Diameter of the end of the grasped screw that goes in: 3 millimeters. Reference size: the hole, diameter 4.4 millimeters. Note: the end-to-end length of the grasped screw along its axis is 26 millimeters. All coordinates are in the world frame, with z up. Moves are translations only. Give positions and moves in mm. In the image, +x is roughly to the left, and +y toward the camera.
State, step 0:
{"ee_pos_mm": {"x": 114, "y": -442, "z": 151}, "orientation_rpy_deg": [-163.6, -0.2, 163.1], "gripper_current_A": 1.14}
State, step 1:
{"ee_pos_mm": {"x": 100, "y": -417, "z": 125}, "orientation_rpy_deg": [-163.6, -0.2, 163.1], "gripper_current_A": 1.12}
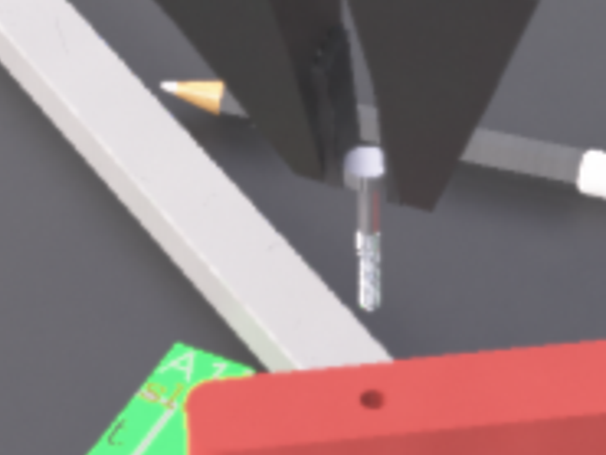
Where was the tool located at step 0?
{"x": 114, "y": -442, "z": 151}
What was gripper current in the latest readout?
1.12 A
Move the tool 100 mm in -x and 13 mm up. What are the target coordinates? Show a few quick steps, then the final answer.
Now at {"x": 100, "y": -417, "z": 125}
Move by {"x": -100, "y": 0, "z": 13}
x: 100 - 100 = 0
y: -417 + 0 = -417
z: 125 + 13 = 138
=> {"x": 0, "y": -417, "z": 138}
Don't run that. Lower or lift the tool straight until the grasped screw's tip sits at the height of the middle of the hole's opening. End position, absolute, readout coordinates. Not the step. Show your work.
Now at {"x": 100, "y": -417, "z": 125}
Move by {"x": 0, "y": 0, "z": -16}
x: 100 + 0 = 100
y: -417 + 0 = -417
z: 125 - 16 = 109
=> {"x": 100, "y": -417, "z": 109}
